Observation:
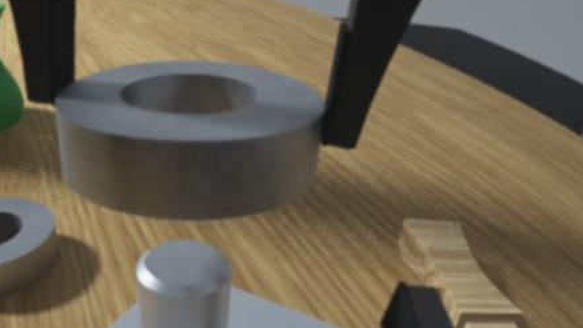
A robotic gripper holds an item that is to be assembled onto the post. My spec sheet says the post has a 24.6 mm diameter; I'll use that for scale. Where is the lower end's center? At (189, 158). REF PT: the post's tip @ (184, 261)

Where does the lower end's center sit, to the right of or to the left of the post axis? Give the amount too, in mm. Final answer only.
1 mm right

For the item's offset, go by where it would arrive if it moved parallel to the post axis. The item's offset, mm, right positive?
1 mm

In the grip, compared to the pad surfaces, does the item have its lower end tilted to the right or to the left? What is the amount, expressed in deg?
4.5° right

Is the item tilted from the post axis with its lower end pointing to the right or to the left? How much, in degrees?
0.2° right

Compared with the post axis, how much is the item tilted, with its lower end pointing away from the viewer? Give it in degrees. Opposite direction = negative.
0.0

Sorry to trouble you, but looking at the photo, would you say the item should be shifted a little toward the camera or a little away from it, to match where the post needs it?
toward

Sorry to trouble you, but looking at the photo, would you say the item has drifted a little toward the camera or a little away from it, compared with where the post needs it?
away

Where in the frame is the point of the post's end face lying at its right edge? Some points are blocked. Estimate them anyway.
(224, 262)

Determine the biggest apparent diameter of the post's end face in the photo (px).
80

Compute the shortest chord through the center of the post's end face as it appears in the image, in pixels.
45

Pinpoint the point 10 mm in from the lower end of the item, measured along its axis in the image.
(189, 119)

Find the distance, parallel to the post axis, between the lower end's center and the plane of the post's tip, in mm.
26 mm

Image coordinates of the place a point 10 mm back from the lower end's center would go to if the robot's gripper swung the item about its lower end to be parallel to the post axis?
(189, 119)

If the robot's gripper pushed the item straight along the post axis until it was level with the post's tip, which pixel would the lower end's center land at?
(188, 248)

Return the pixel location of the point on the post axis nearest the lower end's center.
(185, 168)
